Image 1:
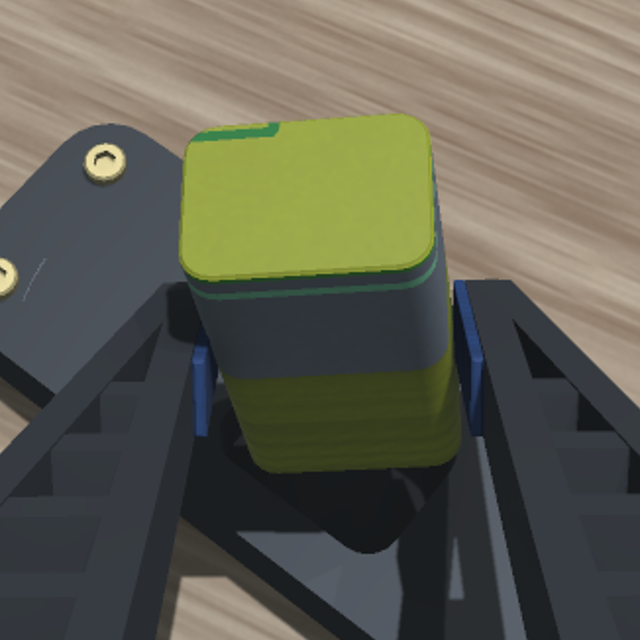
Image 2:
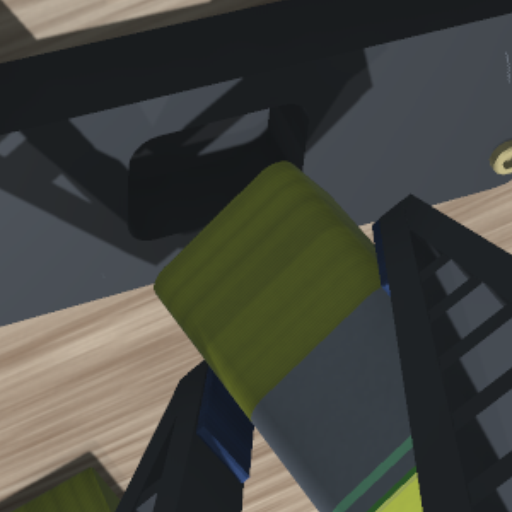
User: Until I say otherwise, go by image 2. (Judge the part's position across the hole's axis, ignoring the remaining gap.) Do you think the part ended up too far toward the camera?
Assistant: No

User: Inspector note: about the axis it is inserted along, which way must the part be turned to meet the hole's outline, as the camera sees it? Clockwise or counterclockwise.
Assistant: clockwise

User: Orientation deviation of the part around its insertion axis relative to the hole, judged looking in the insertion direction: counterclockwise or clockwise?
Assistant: counterclockwise

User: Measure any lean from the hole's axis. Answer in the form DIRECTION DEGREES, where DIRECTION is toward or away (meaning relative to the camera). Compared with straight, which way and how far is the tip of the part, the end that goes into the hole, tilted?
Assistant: toward 3

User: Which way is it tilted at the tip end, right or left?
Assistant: left

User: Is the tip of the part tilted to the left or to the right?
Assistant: The tip is tilted to the left.

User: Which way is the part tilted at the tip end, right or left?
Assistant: Left

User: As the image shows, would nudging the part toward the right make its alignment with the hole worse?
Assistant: No
